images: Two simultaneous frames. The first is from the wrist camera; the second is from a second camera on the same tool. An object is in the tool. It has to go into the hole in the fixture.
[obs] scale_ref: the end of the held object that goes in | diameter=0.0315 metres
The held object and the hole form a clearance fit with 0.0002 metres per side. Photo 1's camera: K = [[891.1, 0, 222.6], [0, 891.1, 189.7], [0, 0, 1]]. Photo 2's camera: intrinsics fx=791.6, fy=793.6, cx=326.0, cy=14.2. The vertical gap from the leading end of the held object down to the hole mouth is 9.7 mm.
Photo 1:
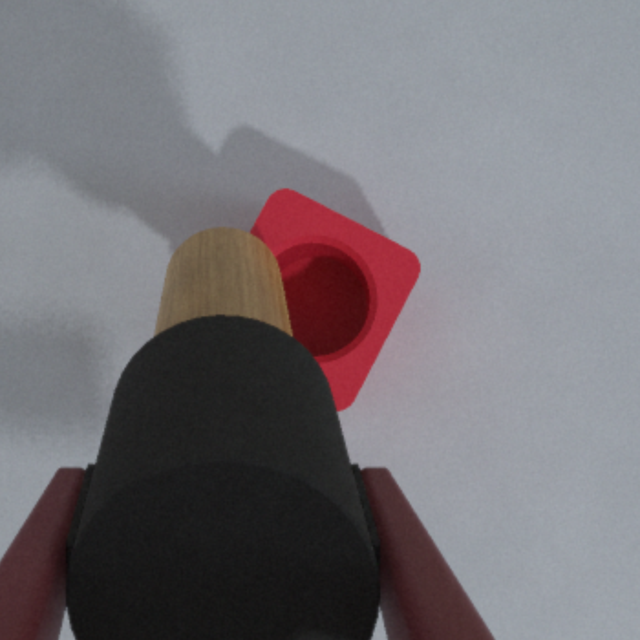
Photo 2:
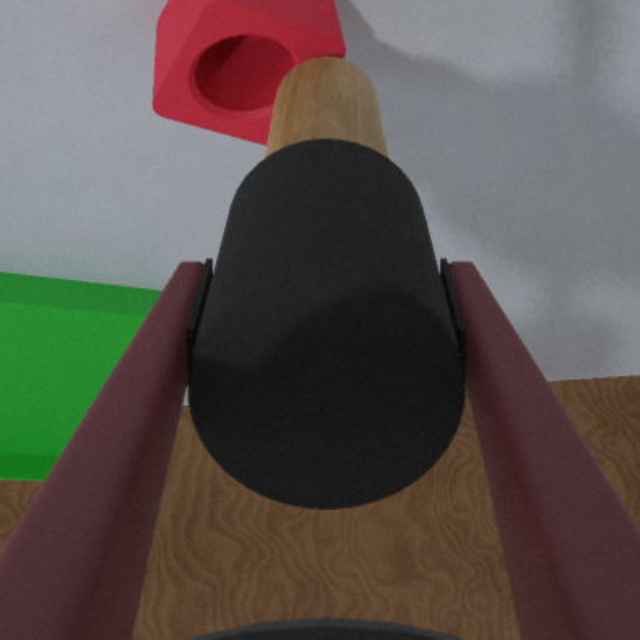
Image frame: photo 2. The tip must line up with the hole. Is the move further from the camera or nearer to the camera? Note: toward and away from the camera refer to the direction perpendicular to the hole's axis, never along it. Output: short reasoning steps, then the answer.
Tip at (326, 103), hole at (246, 78)
Gap along the axis ≈ 9.7 mm
Pushed straight in, it lands at (322, 82)
Its miss has a component of 14.5 px further from the camera
Scale that way ≈ 2.36 px/mm
Offset = 14.5 / 2.36 = 6.1 mm
Answer: nearer
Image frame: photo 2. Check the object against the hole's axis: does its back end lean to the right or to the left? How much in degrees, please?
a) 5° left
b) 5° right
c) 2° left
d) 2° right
a
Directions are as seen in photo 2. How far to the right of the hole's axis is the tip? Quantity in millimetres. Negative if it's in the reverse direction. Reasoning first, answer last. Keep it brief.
Tip at (326, 103), hole at (246, 78)
Gap along the axis ≈ 9.7 mm
Pushed straight in, it lands at (322, 82)
Its miss has a component of 74.9 px to the right
Scale that way ≈ 3.18 px/mm
Offset = 74.9 / 3.18 = 23.6 mm
Answer: 23.6
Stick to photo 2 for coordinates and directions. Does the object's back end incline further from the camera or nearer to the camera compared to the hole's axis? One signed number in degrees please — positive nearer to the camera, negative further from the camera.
25
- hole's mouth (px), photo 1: (312, 298)
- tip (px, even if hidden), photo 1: (223, 280)
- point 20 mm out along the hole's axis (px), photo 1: (309, 293)
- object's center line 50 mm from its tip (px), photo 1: (223, 356)
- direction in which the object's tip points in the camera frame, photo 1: [0.00, -0.23, 0.97]
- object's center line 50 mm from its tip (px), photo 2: (326, 172)
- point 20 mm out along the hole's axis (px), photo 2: (250, 124)
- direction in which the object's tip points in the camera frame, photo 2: [0.00, -0.23, 0.97]
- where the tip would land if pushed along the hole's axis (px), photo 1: (227, 283)
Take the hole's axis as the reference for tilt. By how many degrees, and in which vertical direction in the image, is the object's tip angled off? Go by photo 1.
24° up
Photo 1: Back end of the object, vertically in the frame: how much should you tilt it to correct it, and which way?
24°, up
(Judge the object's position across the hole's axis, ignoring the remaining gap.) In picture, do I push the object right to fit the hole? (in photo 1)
Yes
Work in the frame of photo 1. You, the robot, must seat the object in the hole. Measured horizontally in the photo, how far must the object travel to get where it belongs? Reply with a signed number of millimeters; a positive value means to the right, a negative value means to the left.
+23.9 mm
